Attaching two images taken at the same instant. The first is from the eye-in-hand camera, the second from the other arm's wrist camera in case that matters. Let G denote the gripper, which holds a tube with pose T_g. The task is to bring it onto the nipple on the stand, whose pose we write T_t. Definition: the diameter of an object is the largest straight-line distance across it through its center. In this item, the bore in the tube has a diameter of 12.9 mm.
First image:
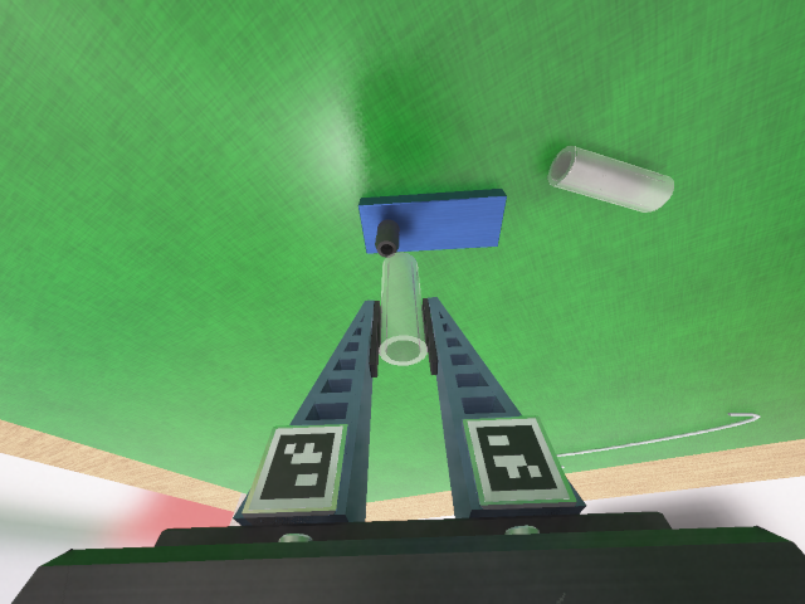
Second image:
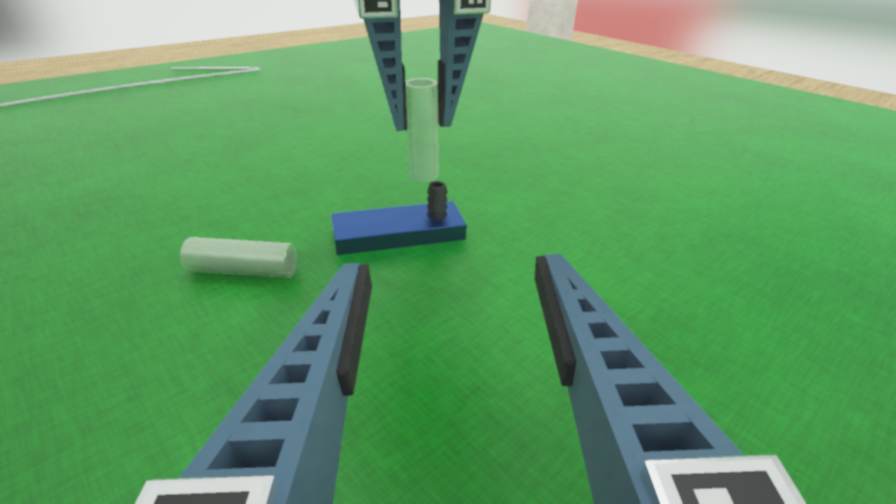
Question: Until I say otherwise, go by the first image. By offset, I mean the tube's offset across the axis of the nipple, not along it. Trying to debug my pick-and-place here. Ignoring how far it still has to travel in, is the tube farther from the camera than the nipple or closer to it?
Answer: Farther

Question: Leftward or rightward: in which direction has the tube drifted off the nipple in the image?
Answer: Rightward
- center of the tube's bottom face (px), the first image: (400, 266)
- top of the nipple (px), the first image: (386, 249)
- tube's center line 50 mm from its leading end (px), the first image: (402, 344)
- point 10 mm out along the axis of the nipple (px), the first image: (385, 261)
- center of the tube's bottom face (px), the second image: (423, 175)
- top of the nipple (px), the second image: (437, 184)
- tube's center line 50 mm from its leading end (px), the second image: (421, 89)
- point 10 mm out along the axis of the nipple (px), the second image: (437, 168)
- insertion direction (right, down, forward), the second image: [-0.03, 0.82, 0.57]
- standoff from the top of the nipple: 2.1 mm
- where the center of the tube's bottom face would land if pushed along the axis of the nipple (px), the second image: (423, 178)
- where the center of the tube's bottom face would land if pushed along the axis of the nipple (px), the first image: (400, 264)

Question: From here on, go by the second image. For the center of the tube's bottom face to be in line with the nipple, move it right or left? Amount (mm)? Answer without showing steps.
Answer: right, 8.1 mm

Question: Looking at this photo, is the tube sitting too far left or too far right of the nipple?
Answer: It's sitting too far left.

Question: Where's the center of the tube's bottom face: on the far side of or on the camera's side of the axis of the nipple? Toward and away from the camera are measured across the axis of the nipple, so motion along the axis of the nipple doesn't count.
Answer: far side
